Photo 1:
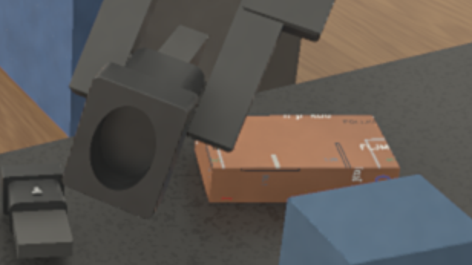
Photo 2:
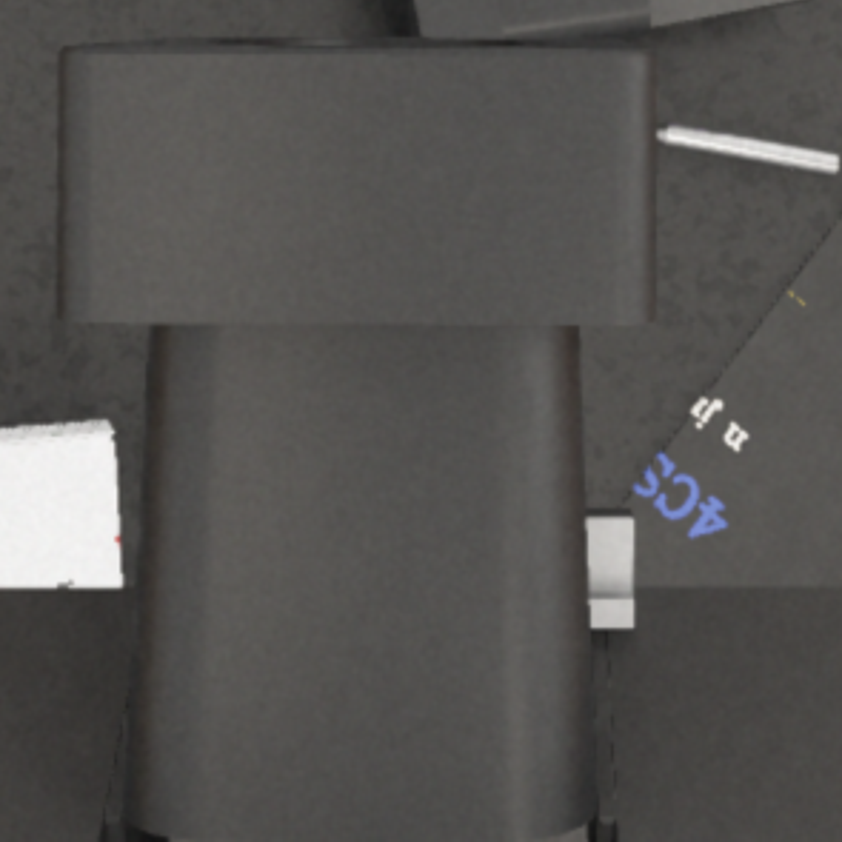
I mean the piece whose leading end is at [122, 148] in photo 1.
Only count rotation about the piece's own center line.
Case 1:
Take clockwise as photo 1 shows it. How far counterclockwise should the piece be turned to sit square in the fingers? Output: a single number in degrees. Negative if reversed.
0

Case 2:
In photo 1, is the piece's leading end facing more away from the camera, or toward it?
Toward
